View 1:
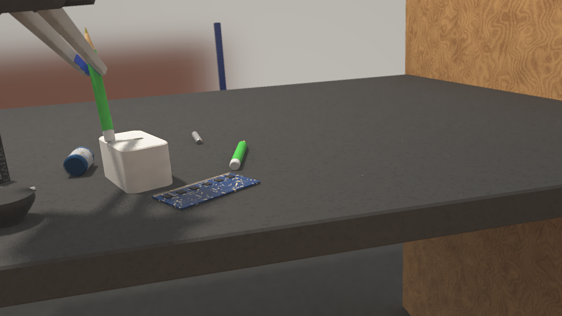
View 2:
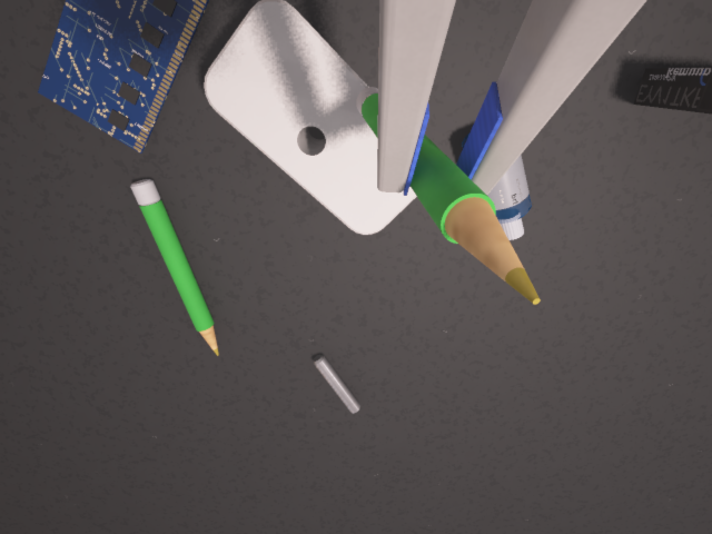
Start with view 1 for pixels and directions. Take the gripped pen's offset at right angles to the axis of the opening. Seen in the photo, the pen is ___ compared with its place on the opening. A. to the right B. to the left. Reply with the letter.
B
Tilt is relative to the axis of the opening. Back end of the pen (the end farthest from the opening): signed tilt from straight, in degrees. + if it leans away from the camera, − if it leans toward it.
13°
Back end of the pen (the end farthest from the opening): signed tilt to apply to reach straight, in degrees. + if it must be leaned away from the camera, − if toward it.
-13°
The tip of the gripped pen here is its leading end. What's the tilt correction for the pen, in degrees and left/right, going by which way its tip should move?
4° left
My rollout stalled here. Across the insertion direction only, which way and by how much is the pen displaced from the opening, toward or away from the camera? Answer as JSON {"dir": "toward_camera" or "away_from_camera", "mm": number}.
{"dir": "toward_camera", "mm": 1}
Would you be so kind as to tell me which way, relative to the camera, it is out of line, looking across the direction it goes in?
Toward the camera
